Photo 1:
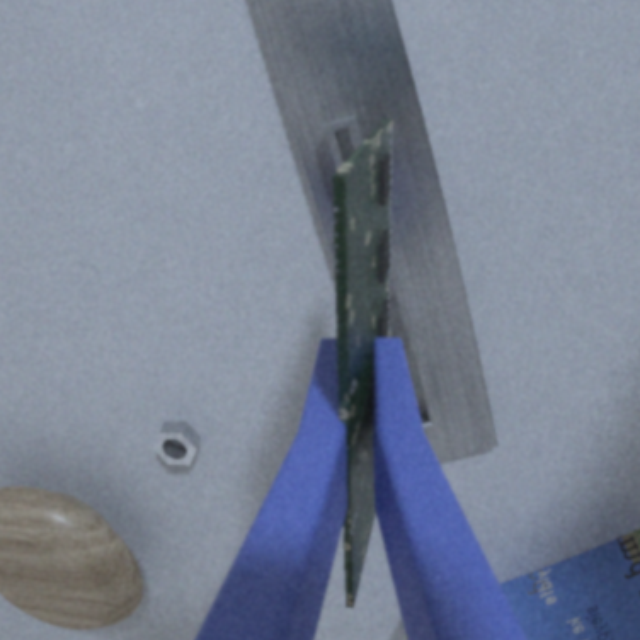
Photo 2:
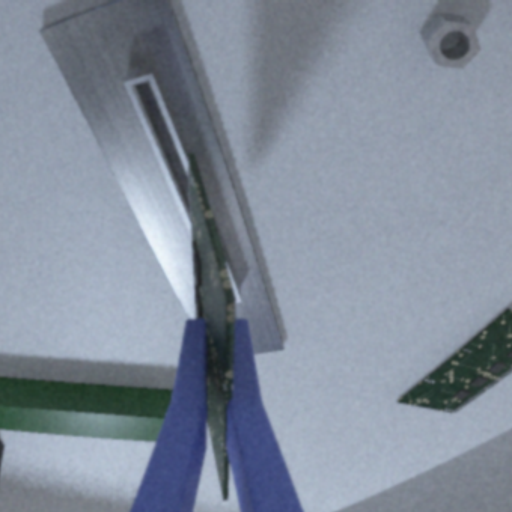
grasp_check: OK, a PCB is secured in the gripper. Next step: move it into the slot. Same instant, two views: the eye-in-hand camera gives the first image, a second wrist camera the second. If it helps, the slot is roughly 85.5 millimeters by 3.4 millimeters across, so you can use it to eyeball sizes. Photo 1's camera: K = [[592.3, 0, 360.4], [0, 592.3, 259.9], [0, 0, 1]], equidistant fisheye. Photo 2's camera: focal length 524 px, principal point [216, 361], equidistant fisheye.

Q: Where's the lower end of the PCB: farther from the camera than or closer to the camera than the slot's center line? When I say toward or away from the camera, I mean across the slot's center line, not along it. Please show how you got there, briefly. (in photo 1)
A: Photo 1: leading end at [386, 318], slot at [387, 293]
Photo 2: leading end at [196, 289], slot at [193, 209]
Let g be the gap along the axis, d the offset away from photo 1's camera, and s the offset to the right in photo 1
s ≈ -0.9 mm
In photo 1 it looks 5.2 mm out along the axis: 0.4 g + 0.92 d + 0.01 s = 5.2
In photo 2 it looks 20.9 mm out along the axis: 0.65 g - 0.75 d + 0.12 s = 20.9
Solving: g = 25.9 mm, d = -5.6 mm
Answer: Closer
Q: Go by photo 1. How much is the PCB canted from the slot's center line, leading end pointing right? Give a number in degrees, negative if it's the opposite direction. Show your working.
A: Leading end at [386, 318]
30 mm back along its center line: [360, 402]
If it were straight, that would be at [392, 396]
The difference has a component of 32.2 px left
At about 6.02 px/mm, that's 32.2 / 6.02 = 5.3 mm
Its rear end leans asin(5.3 / 30) = 10° that way, so its leading end points right
Answer: 10
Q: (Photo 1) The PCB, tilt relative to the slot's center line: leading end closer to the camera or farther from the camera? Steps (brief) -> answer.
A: If it were straight, the PCB would be seen about 26° from end-on
It's seen about 29° from end-on
Its rear end leans 29 - 26 = 3° farther from the camera, so its leading end points closer to the camera
Answer: Closer
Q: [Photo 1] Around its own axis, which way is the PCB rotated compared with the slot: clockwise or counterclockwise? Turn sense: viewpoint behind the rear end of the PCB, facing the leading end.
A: Clockwise
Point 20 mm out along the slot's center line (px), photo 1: [391, 328]
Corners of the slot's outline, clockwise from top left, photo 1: [334, 133], [348, 129], [430, 422], [418, 425]
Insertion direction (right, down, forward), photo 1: [0.00, -0.34, 0.94]
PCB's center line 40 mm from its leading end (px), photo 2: [224, 419]
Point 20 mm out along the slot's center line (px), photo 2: [191, 258]
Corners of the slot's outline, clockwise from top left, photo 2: [134, 87], [147, 83], [234, 298], [225, 300]
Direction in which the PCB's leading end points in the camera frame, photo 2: [-0.18, -0.79, 0.58]
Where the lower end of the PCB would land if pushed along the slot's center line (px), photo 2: [198, 223]
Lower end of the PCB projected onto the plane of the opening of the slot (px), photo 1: [382, 273]
